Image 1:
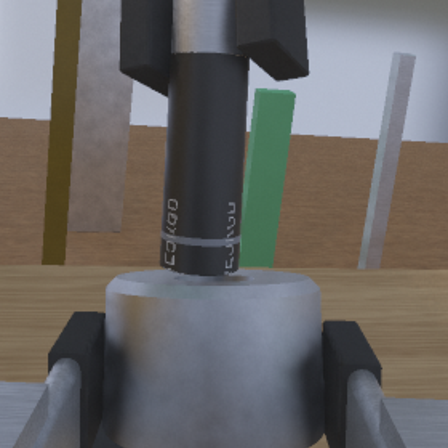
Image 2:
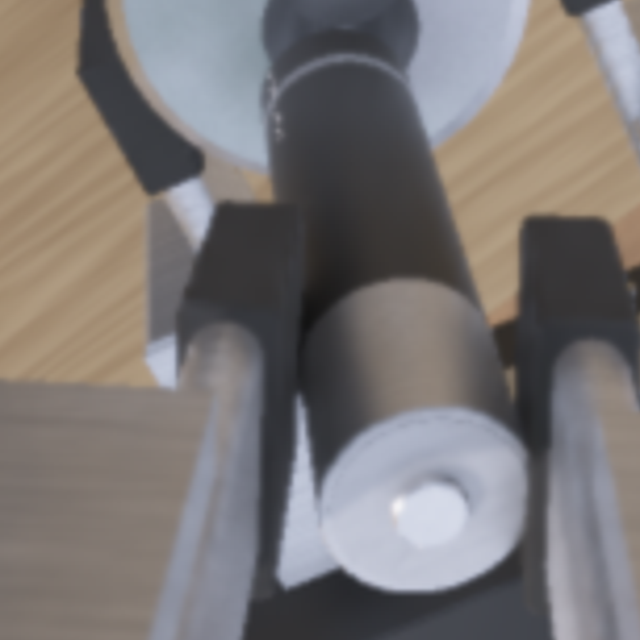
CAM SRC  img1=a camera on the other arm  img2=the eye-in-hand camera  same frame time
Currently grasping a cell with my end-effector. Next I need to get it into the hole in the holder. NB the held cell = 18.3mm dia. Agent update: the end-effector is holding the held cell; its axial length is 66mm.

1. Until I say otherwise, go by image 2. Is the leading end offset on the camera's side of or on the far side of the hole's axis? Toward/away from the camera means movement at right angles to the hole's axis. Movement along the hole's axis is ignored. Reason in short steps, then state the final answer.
Image 2: leading end at (335, 95), hole at (340, 29)
Image 1: leading end at (198, 266), hole at (214, 278)
Let g be the gap along the axis, d the offset away from image 2's camera, and s the offset to the right in image 2
s ≈ -0.7 mm
In image 2 it looks 7.8 mm out along the axis: 0.35 g + 0.94 d = 7.8
In image 1 it looks 2.5 mm out along the axis: 1.0 g - 0.08 d - 0.04 s = 2.5
Solving: g = 3.0 mm, d = 7.2 mm
Answer: far side

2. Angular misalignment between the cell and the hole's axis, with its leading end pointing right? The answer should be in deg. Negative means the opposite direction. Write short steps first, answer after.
Leading end at (335, 95)
50 mm back along its center line: (400, 378)
If it were straight, that would be at (334, 318)
The difference has a component of 66.4 px right
At about 11.1 px/mm, that's 66.4 / 11.1 = 6.0 mm
Its tail end leans asin(6.0 / 50) = 7° that way, so its leading end points left
Answer: -7

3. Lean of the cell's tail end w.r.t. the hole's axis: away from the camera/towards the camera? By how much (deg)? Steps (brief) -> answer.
If it were straight, the cell would be seen about 23° from end-on
It's seen about 31° from end-on
Its tail end leans 31 - 23 = 8° away from the camera, so its leading end points towards the camera
Answer: away, 8°
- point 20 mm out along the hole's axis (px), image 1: (213, 193)
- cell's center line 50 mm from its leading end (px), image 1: (210, 49)
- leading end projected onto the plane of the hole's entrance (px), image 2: (335, 85)
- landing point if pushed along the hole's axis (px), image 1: (198, 280)

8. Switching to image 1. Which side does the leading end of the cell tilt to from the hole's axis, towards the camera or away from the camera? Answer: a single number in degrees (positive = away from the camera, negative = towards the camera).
10

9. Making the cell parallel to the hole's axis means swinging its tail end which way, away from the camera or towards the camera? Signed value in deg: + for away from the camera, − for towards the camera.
10
